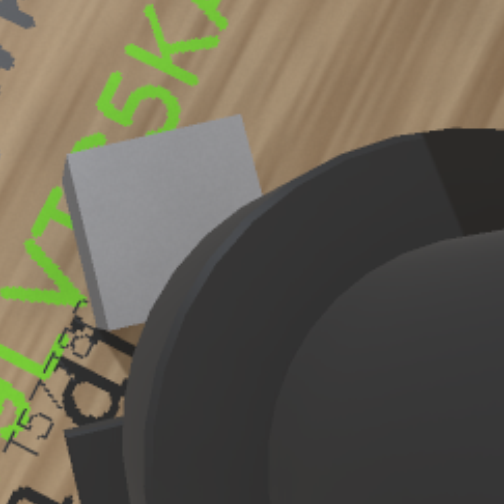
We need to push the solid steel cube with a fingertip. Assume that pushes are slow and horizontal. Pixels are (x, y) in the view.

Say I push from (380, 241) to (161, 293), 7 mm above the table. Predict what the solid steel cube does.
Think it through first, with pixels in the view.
In the view, it goes mostly left.
The center of mass is at (162, 229). Projected to the push's height, it's at (156, 234).
The push's line passes below the center of mass.
Pushing left, below the center of mass, turns it clockwise.
Answer: It slides, and turns clockwise by about 45° (seen from above).
